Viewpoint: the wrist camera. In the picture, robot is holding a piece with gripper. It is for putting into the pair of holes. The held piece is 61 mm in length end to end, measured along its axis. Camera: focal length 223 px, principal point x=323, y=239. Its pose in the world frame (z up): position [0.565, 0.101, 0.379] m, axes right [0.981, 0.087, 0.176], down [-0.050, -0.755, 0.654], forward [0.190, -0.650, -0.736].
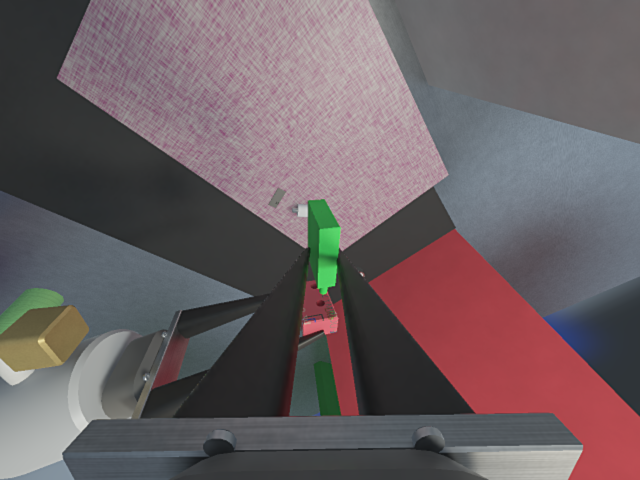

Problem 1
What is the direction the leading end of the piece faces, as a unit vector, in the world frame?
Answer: [0.04, -1.00, 0.08]
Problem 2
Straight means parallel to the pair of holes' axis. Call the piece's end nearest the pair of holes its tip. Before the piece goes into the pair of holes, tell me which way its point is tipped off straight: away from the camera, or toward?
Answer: Away
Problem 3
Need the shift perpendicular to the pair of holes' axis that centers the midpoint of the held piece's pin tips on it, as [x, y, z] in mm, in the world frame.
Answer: [-0.7, -0.8, -3.7]
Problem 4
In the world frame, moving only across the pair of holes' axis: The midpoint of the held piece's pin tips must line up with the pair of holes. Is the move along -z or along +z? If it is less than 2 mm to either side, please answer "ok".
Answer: -z
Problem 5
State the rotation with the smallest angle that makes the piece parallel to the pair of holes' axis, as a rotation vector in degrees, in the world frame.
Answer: [-7, 0, -2]
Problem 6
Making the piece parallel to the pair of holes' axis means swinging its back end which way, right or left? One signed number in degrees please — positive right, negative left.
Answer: 1
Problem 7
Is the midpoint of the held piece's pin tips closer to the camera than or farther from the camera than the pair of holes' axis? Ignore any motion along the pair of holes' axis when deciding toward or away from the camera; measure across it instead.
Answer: Closer
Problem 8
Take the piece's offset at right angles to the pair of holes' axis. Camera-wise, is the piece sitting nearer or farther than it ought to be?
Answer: nearer
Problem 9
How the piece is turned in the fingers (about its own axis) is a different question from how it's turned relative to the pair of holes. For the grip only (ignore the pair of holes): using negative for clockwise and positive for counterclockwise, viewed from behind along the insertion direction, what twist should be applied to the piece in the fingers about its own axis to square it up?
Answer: -14°
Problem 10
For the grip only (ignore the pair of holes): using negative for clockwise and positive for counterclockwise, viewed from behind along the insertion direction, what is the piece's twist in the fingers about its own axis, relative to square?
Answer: 14°
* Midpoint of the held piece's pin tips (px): x=319, y=281
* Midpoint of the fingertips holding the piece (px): x=322, y=249
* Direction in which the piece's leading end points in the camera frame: [-0.04, 0.80, 0.60]
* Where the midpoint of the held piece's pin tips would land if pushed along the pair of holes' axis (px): x=318, y=297
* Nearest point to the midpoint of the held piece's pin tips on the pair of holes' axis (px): x=318, y=278
